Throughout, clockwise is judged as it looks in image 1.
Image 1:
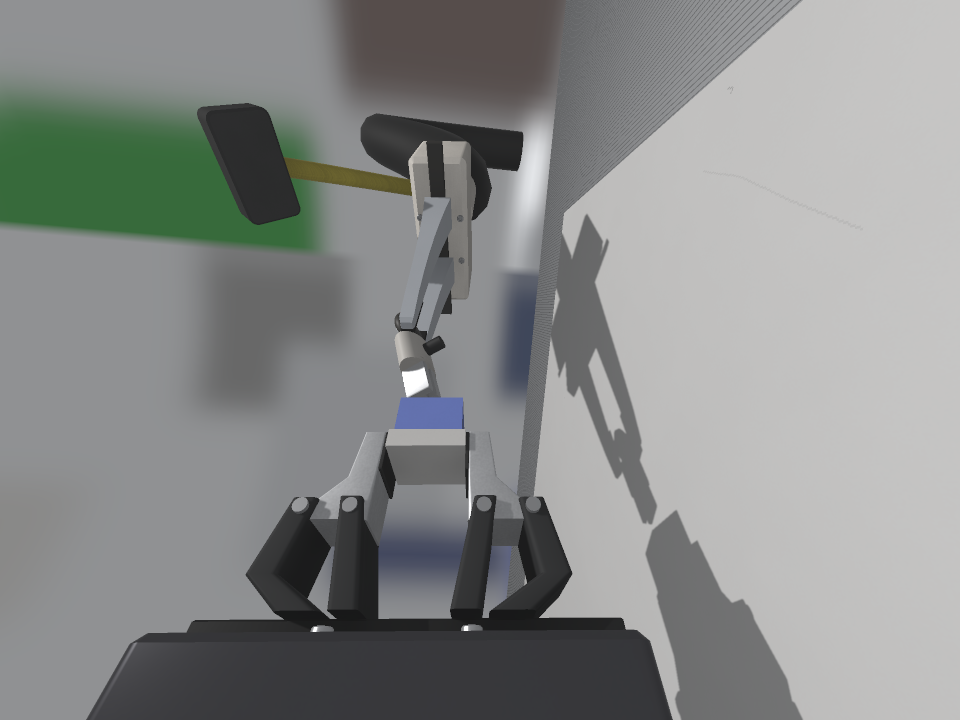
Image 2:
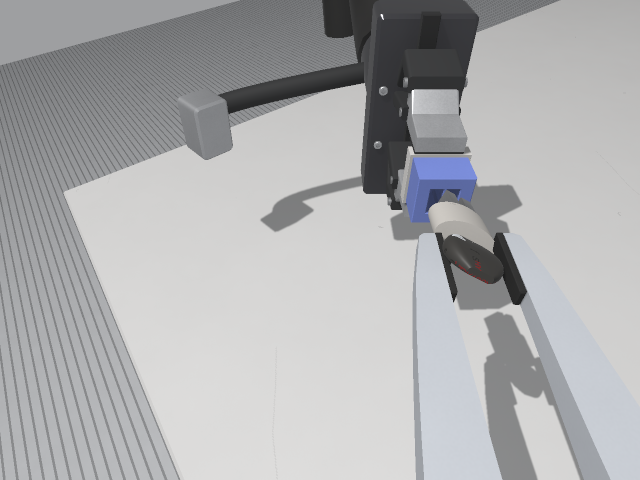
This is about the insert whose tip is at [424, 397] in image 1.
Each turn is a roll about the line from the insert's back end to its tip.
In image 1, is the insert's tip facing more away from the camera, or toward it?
toward
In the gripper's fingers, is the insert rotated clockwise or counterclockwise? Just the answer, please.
counterclockwise
